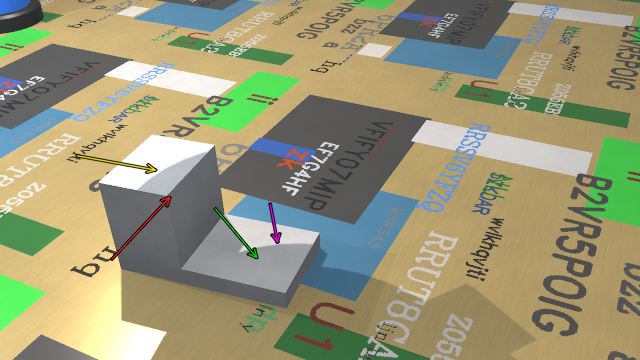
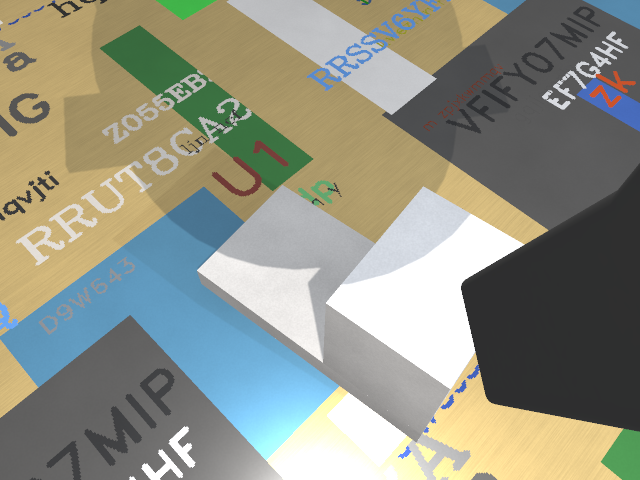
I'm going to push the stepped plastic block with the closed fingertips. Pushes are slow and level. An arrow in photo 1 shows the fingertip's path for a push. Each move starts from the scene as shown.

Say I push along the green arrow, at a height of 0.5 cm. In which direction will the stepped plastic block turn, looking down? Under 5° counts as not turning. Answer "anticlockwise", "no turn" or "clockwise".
clockwise

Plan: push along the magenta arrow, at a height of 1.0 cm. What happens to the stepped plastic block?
It slides, and turns clockwise by about 15° (seen from above).
